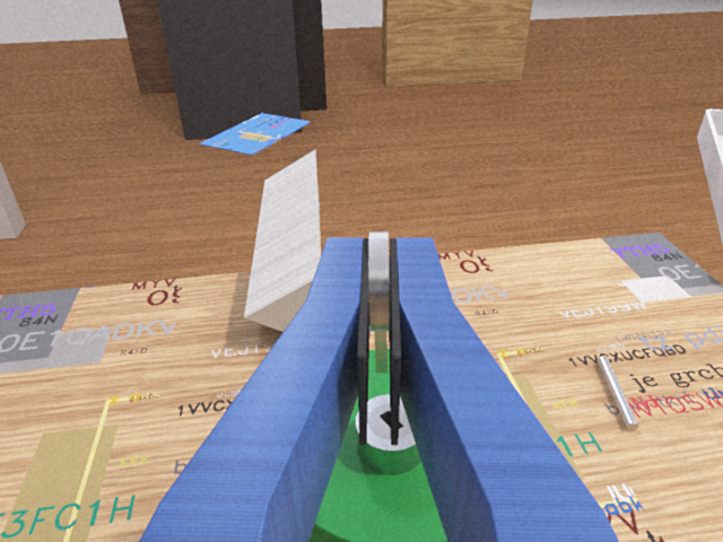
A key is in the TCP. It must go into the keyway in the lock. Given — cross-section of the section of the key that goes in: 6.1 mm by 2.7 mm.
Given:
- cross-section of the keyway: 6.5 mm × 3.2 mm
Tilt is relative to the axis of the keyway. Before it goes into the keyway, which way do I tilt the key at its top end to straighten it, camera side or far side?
Far side
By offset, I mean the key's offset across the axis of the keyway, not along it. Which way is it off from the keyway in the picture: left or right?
Left
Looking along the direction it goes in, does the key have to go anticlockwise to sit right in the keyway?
Yes
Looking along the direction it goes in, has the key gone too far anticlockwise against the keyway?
No
